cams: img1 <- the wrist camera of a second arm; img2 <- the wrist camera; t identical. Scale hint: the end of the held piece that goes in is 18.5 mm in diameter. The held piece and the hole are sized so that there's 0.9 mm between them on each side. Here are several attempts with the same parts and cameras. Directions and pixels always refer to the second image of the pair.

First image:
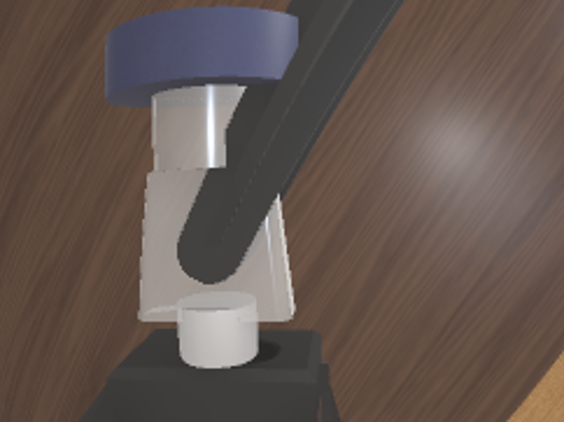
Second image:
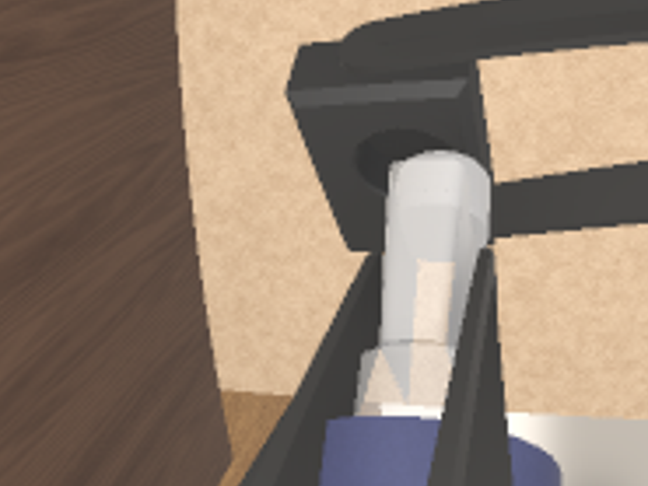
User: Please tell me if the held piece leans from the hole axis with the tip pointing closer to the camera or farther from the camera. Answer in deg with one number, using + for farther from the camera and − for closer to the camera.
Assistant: 0

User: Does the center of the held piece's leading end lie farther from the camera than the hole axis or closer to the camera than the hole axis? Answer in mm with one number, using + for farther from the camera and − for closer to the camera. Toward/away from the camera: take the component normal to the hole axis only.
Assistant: 1.3

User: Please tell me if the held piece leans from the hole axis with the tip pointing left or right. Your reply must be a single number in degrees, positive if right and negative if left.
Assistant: 0

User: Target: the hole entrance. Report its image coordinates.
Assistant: [406, 166]

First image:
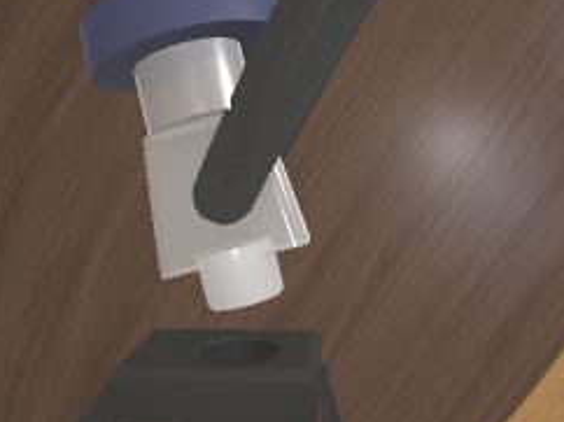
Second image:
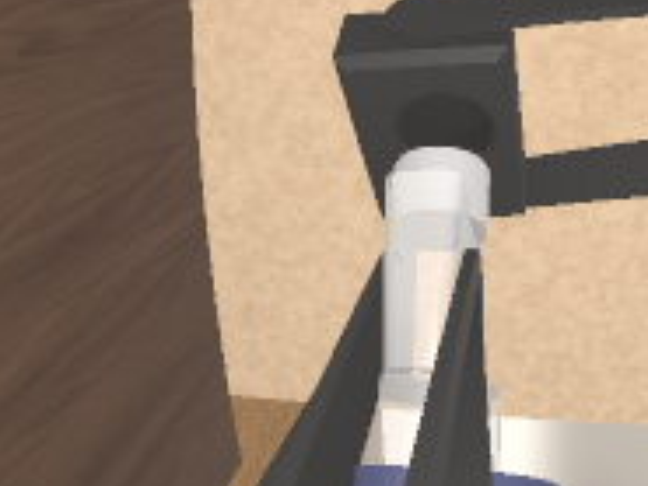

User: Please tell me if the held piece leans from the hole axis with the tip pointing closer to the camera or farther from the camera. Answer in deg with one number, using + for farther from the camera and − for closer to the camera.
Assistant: -13

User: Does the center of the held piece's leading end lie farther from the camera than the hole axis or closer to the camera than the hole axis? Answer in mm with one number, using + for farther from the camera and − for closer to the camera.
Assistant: -2.9

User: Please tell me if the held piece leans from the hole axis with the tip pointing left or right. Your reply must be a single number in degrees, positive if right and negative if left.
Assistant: -2

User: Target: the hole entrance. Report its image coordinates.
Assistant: [445, 131]
